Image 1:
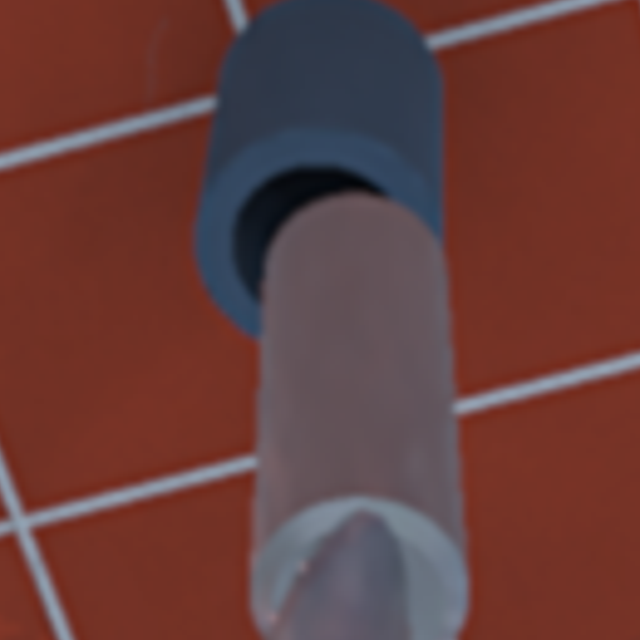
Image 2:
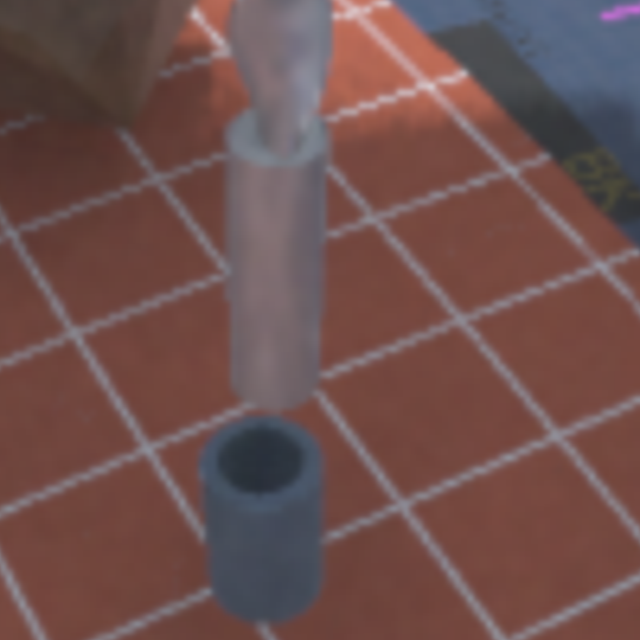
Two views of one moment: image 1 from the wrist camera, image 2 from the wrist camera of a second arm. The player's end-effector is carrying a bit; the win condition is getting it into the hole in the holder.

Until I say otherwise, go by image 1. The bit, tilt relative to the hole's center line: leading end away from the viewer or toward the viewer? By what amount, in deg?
0°
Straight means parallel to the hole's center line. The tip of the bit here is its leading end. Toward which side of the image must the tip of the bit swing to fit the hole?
Right
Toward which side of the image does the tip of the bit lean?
Left
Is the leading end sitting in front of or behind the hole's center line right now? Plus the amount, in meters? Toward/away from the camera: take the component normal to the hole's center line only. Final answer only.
0.0035 m in front
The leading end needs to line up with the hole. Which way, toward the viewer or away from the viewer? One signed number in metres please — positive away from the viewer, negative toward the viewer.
0.0035
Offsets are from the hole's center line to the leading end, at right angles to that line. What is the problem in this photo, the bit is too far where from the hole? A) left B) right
B
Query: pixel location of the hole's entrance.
(318, 245)
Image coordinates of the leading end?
(355, 271)
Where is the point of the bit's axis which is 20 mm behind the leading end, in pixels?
(357, 402)
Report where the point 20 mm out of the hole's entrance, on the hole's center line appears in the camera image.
(309, 367)
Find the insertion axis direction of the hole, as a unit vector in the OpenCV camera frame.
[-0.01, -0.43, 0.90]
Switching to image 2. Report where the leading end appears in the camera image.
(274, 384)
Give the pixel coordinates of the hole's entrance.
(260, 460)
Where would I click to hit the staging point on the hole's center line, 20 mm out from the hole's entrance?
(256, 364)
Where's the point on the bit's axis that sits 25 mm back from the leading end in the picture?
(276, 252)
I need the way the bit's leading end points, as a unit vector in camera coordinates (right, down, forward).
[-0.06, 0.55, 0.84]
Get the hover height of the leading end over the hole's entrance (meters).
0.0118
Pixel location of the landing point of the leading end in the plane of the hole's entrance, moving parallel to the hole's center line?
(276, 439)
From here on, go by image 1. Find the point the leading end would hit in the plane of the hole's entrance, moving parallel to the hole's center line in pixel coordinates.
(359, 203)
